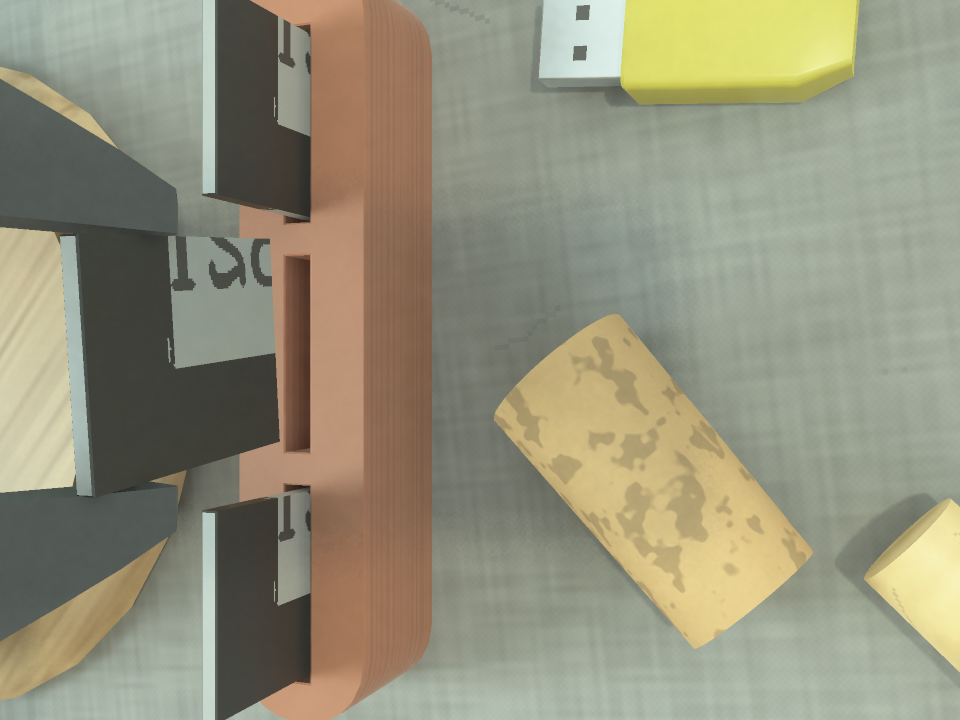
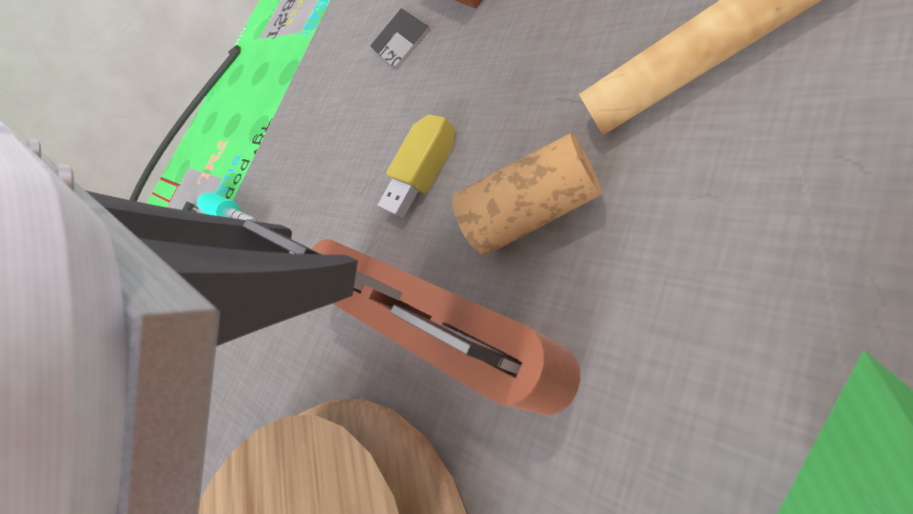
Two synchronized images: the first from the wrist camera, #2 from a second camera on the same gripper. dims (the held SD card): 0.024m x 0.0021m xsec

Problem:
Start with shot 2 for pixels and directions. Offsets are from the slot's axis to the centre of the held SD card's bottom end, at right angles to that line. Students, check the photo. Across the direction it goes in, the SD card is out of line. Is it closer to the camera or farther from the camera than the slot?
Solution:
Farther

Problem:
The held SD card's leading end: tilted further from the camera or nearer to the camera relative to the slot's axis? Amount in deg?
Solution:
further, 5°

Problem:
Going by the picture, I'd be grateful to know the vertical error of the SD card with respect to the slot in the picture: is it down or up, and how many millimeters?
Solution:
Up, 3.1 mm

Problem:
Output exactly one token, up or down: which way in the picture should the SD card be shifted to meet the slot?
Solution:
down
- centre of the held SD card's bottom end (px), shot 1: (268, 340)
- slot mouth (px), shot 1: (297, 353)
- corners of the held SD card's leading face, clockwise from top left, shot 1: (255, 239), (270, 238), (280, 441), (265, 440)
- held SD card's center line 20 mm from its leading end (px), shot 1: (160, 355)
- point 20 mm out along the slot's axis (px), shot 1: (204, 352)
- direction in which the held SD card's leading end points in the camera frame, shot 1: [0.36, -0.09, 0.93]
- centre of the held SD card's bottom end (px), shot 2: (370, 281)
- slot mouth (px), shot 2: (398, 306)
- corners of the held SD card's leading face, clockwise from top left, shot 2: (344, 264), (403, 293), (399, 300), (340, 270)
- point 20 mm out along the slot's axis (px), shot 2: (345, 283)
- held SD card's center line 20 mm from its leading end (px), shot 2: (314, 255)
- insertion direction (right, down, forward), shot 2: [0.56, 0.36, 0.74]
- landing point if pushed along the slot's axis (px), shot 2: (399, 294)
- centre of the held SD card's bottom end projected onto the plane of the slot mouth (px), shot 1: (318, 342)

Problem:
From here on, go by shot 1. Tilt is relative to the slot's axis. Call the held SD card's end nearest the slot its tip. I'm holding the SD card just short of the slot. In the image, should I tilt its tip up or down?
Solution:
Down

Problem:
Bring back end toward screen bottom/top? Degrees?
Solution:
Toward screen top, 5°
